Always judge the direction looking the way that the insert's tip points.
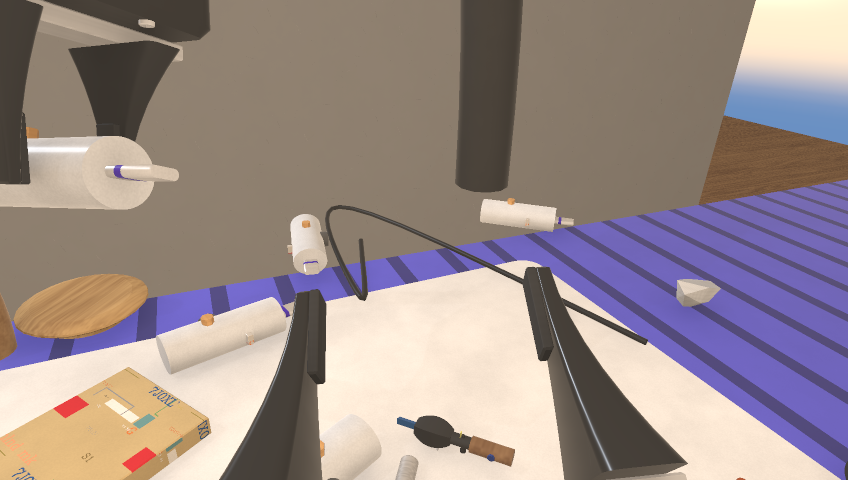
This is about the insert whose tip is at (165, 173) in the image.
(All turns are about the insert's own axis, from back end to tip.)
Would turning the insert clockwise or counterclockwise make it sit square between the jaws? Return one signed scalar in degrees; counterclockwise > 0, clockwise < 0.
-7.6
